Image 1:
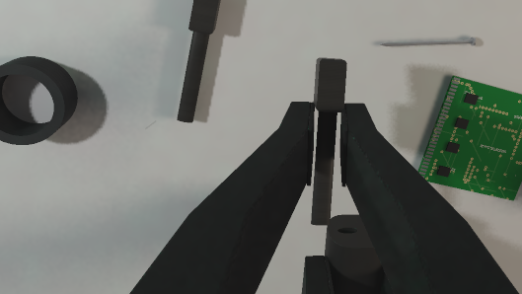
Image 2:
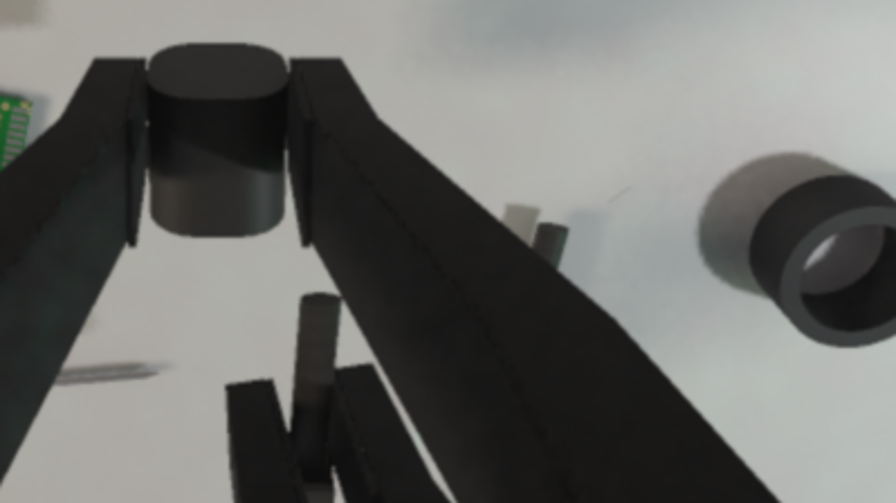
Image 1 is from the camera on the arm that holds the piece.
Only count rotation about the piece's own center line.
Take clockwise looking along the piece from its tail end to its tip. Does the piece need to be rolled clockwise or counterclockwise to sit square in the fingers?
Clockwise
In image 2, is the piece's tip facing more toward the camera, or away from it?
Toward
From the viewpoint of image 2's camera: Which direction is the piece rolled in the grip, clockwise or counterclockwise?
Clockwise
